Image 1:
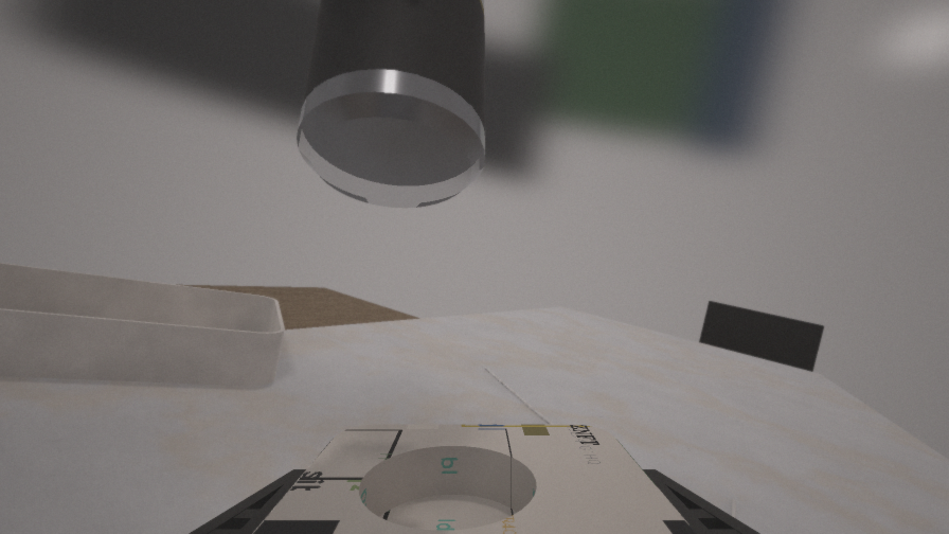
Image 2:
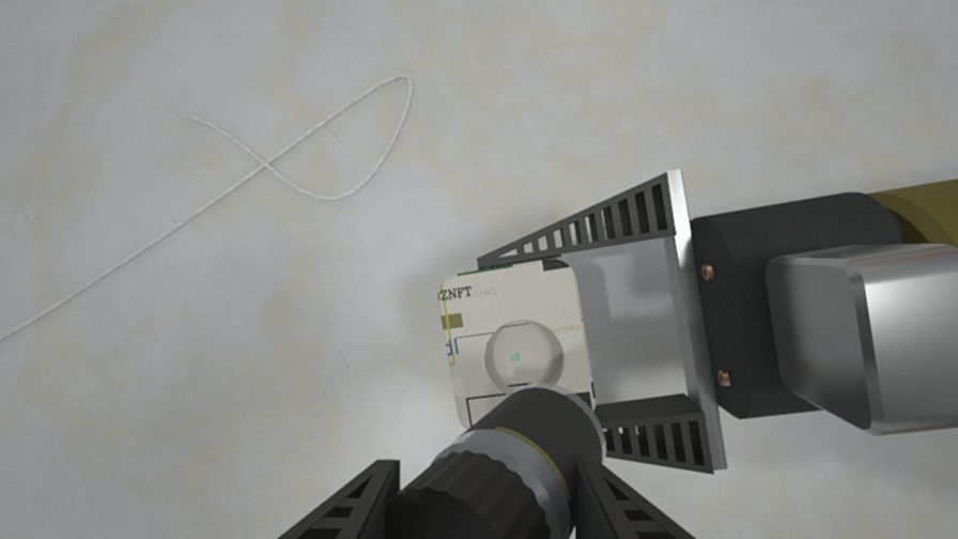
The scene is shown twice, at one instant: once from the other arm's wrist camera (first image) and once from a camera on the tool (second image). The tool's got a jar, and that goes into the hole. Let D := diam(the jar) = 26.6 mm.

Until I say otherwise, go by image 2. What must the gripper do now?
Tilt the jar's rear end 20° right and 3° up in the image, pivoting on its leading end. Move the jar 8 mm left and 6 mm up in the image. Then slide it straight in.
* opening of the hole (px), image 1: [448, 479]
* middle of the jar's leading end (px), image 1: [392, 169]
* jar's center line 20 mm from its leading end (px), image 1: [401, 63]
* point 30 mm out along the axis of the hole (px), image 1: [448, 291]
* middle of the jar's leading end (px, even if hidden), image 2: [551, 434]
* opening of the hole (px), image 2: [523, 359]
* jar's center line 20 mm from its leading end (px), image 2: [519, 475]
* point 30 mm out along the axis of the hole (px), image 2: [520, 384]
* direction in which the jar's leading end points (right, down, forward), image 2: [0.47, -0.09, 0.88]
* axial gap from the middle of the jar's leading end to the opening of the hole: 48 mm
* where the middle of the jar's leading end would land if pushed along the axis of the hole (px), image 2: [547, 378]
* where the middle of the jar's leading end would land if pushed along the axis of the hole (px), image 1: [392, 503]

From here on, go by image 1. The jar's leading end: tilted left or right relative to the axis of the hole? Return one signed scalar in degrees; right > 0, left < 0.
-3
